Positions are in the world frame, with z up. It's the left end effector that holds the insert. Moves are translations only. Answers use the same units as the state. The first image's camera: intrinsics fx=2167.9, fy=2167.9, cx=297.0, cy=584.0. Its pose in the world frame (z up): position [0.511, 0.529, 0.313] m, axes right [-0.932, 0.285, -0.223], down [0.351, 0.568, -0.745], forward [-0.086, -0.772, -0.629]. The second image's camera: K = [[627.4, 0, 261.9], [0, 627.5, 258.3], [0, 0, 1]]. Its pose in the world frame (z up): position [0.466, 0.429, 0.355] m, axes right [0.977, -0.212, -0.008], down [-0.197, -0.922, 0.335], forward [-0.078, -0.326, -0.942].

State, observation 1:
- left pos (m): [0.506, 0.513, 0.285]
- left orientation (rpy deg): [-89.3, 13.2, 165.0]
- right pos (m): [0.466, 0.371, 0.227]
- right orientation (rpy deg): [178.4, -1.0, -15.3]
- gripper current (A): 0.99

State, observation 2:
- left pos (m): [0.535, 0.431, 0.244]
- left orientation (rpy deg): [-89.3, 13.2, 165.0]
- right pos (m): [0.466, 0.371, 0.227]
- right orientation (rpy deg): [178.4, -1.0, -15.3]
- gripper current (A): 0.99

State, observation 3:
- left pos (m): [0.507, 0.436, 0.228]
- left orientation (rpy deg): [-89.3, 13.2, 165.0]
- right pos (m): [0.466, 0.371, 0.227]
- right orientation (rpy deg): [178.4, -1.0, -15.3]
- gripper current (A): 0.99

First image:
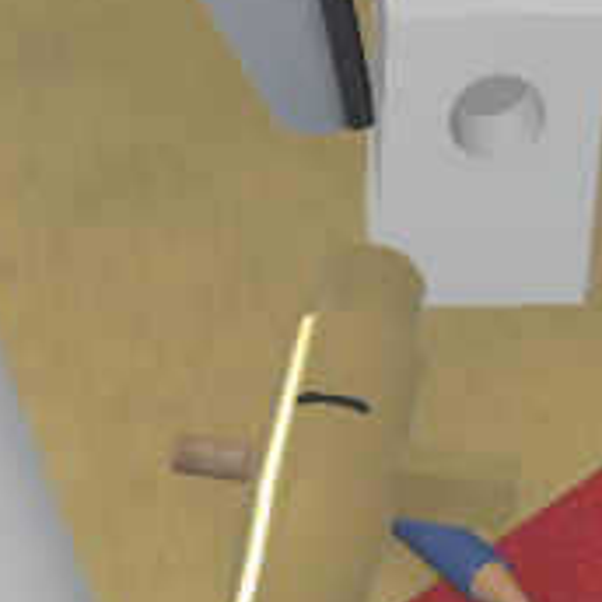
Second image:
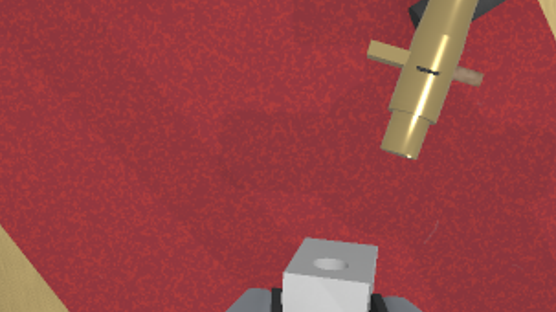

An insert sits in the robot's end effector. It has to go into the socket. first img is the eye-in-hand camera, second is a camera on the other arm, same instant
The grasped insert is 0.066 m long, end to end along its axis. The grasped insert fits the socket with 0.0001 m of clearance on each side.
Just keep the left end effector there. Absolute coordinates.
[0.507, 0.436, 0.228]

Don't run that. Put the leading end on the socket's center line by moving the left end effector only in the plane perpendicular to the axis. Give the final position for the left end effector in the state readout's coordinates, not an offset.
[0.497, 0.439, 0.224]
